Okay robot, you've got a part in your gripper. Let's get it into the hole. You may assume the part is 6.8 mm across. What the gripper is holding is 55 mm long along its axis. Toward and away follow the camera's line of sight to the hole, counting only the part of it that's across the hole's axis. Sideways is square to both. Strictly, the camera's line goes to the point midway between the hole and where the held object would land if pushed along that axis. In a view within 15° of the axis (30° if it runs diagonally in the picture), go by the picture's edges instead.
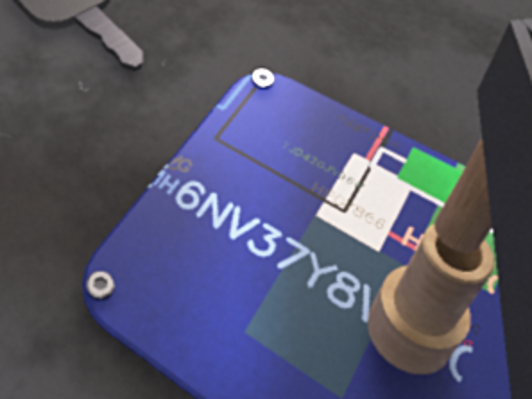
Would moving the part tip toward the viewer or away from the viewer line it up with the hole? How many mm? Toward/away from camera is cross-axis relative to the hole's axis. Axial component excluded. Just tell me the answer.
2 mm away

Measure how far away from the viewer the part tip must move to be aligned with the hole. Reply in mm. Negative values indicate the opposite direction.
2
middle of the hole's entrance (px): (459, 250)
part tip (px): (458, 231)
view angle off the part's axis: 40°
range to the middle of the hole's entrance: 13.6 cm

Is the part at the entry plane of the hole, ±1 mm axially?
no
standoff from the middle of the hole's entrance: 7 mm
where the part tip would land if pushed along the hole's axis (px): (443, 255)
